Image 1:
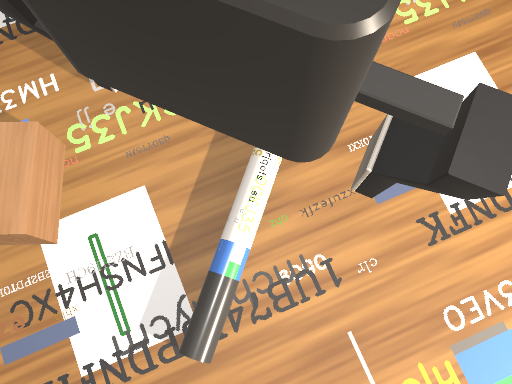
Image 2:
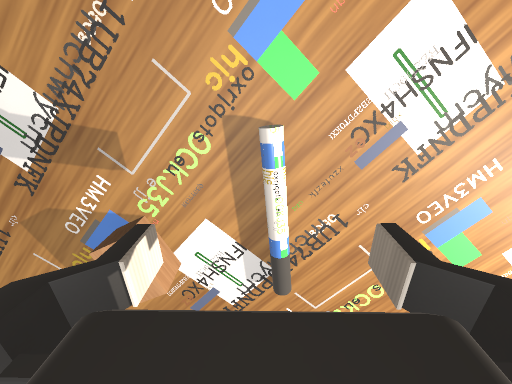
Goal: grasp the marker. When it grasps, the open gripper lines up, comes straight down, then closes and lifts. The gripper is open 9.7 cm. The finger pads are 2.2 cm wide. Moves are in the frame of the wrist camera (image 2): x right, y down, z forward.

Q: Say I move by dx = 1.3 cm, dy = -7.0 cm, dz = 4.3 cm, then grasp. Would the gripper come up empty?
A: No.

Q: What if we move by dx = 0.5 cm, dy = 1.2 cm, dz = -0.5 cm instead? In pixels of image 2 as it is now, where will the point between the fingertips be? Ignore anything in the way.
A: [275, 274]

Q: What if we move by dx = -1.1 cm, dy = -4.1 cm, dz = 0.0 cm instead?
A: [238, 154]

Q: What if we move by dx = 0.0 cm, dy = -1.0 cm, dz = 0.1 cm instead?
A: [263, 222]
